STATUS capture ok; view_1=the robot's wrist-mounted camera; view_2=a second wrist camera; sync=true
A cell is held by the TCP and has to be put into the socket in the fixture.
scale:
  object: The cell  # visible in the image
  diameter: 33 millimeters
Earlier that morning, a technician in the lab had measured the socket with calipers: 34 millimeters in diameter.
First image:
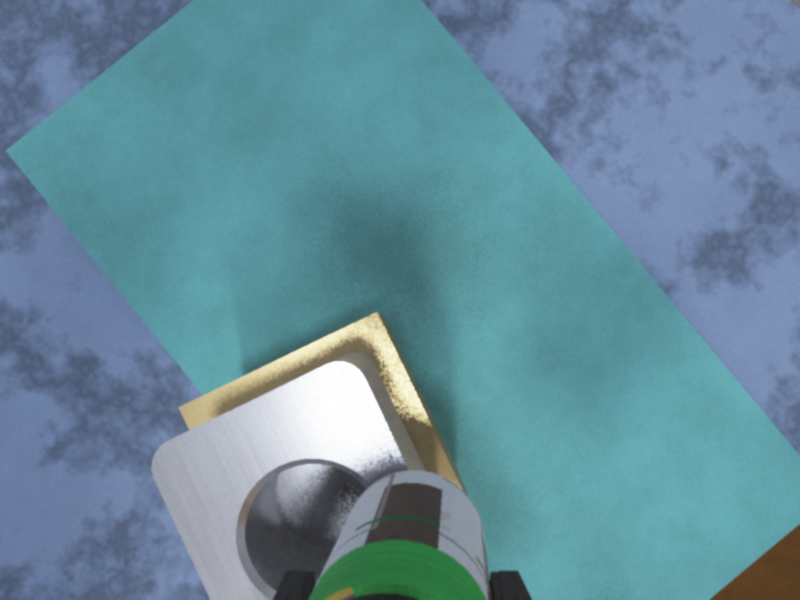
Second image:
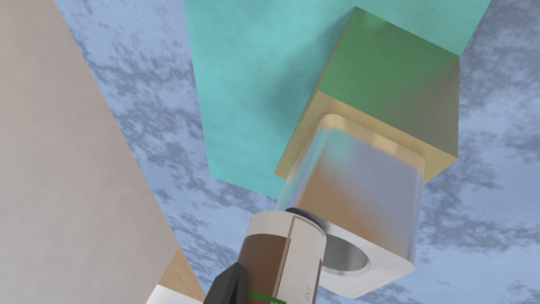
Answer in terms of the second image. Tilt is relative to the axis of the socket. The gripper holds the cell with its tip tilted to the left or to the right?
The tip is tilted to the left.

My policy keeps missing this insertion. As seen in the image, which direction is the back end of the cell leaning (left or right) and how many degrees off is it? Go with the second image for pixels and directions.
Right, 5 degrees

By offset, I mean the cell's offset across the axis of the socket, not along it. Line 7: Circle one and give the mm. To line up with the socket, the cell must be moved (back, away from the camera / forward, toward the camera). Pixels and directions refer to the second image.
Back, away from the camera, 15.4 mm

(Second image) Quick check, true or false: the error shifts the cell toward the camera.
True

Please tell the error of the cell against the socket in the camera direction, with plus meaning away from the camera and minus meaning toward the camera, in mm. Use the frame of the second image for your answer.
-15.4 mm

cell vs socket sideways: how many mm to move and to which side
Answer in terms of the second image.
19.9 mm, right

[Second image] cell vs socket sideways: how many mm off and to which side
19.9 mm, left

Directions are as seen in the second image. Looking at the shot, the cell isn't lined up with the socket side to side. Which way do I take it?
Right
